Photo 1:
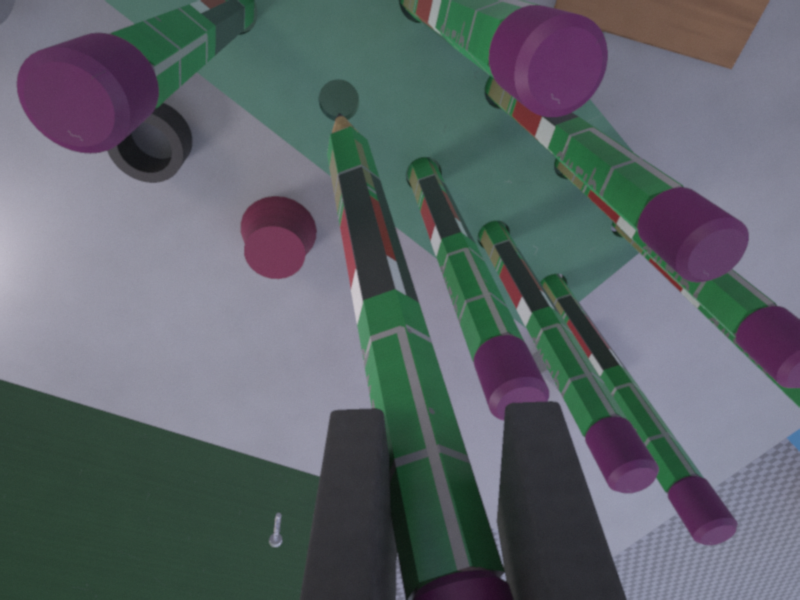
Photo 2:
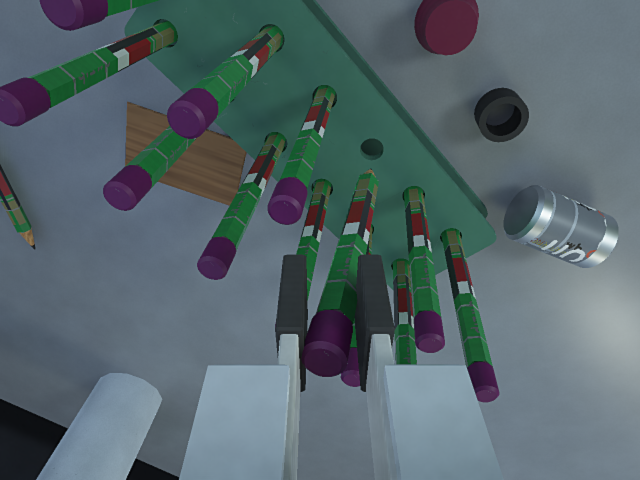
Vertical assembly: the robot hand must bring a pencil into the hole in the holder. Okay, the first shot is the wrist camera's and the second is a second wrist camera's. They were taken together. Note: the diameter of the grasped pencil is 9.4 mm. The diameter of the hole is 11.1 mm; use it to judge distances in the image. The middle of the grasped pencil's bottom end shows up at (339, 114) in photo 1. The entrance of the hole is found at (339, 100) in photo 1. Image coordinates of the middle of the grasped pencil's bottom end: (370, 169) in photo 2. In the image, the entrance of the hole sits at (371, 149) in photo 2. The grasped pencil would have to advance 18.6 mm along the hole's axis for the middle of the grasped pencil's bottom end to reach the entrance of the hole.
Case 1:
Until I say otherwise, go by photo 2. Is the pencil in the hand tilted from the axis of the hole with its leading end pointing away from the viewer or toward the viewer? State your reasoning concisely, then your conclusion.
Leading end at (370, 169)
50 mm back along its center line: (358, 217)
If it were straight, that would be at (367, 235)
The difference has a component of 17.3 px toward the viewer
At about 2.44 px/mm, that's 17.3 / 2.44 = 7.1 mm
Its tail end leans asin(7.1 / 50) = 8° that way, so its leading end points away from the viewer
Answer: away

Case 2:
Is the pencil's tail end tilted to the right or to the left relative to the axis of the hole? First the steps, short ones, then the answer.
Leading end at (370, 169)
50 mm back along its center line: (358, 217)
If it were straight, that would be at (367, 235)
The difference has a component of 9.0 px to the left
At about 2.97 px/mm, that's 9.0 / 2.97 = 3.0 mm
Its tail end leans asin(3.0 / 50) = 3° that way, so its leading end points to the right
Answer: left

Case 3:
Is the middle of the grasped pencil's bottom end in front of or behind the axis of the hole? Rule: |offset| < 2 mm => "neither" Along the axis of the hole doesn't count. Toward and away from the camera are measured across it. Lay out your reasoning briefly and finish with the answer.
Photo 2: leading end at (370, 169), hole at (371, 149)
Photo 1: leading end at (339, 114), hole at (339, 100)
Let g be the gap along the axis, d the offset away from photo 2's camera, and s the offset to the right in photo 2
s ≈ 0.0 mm
In photo 2 it looks 8.5 mm out along the axis: 0.41 g + 0.91 d = 8.5
In photo 1 it looks 3.1 mm out along the axis: 0.22 g - 0.97 d + 0.09 s = 3.1
Solving: g = 18.5 mm, d = 1.0 mm
Answer: neither
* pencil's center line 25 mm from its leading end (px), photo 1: (351, 163)
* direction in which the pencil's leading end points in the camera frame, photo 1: [-0.18, -0.66, 0.73]
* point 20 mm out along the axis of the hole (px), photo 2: (370, 168)
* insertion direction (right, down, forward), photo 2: [0.12, -0.59, 0.80]
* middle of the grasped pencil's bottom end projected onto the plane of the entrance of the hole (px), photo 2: (371, 151)
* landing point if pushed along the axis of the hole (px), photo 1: (338, 96)

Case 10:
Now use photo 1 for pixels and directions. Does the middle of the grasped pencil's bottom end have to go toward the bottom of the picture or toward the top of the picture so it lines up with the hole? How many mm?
1.1 mm down

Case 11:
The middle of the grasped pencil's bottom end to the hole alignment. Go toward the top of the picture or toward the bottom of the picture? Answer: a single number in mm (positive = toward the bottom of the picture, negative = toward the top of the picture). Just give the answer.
1.1
